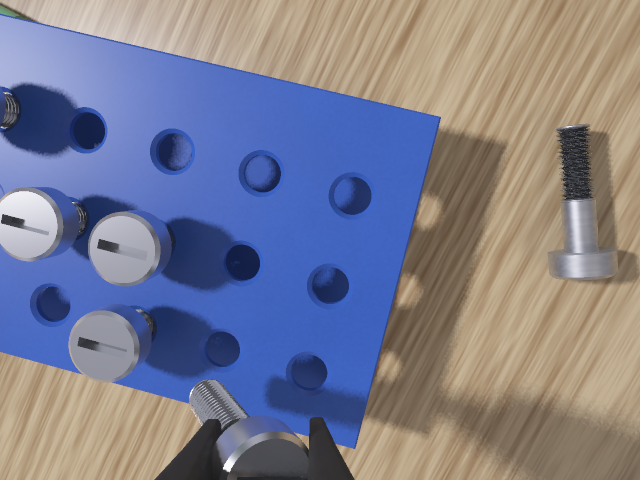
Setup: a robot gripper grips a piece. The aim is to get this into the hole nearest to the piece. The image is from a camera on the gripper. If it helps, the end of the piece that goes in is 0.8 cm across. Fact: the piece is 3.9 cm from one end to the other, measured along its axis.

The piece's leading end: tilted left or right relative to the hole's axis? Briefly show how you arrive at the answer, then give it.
Leading end at x=207, y=396
30 mm back along its center line: x=251, y=457
If it were straight, that would be at x=153, y=464
The difference has a component of 90.4 px right
At about 6.11 px/mm, that's 90.4 / 6.11 = 14.8 mm
Its back end leans asin(14.8 / 30) = 30° that way, so its leading end points left
Answer: Left
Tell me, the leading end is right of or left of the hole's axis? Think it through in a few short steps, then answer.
Leading end at x=207, y=396, hole at x=220, y=350
Gap along the axis ≈ 14.4 mm
Pushed straight in, it lands at x=224, y=374
Its miss has a component of 3.5 px right
Scale that way ≈ 4.27 px/mm
Offset = 3.5 / 4.27 = 0.8 mm
Answer: Right
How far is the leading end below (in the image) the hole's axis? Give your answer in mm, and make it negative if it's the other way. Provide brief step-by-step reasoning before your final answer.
Leading end at x=207, y=396, hole at x=220, y=350
Gap along the axis ≈ 14.4 mm
Pushed straight in, it lands at x=224, y=374
Its miss has a component of 23.9 px down in the image
Scale that way ≈ 4.25 px/mm
Offset = 23.9 / 4.25 = 5.6 mm
Answer: 5.6
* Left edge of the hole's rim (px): x=202, y=350
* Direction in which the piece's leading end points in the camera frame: [-0.41, -0.09, 0.91]
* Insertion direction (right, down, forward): [0.09, -0.09, 0.99]
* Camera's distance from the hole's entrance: 14.5 cm
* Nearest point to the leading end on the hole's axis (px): x=202, y=370
